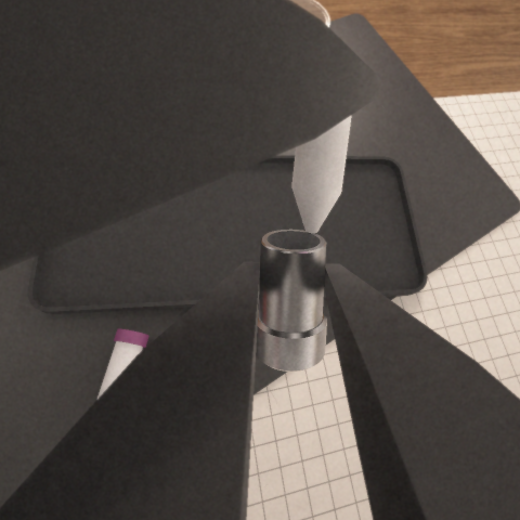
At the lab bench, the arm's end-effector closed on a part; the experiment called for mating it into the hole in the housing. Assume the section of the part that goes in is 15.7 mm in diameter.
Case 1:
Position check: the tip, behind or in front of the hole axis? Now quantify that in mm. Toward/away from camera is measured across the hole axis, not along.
8.1 mm behind
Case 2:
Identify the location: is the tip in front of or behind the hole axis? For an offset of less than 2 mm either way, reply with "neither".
behind
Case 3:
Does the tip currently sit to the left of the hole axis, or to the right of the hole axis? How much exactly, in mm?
5.5 mm right
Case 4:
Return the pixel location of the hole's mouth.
(293, 239)
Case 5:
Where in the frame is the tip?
(311, 231)
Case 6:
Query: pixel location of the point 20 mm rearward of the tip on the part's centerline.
(318, 171)
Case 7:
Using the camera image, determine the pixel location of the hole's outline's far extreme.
(294, 231)
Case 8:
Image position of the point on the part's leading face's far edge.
(311, 228)
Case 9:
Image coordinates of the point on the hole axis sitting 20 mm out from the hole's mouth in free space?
(296, 175)
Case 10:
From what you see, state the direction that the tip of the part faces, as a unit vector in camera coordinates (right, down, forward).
[-0.09, 0.97, 0.22]
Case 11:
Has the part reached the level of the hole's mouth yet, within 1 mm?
yes
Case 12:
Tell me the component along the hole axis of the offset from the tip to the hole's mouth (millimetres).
0.3
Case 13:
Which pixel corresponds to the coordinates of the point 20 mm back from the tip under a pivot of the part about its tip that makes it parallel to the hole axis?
(314, 170)
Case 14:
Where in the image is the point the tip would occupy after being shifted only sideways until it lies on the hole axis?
(293, 238)
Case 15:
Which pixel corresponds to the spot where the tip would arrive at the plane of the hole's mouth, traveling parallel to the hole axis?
(311, 231)
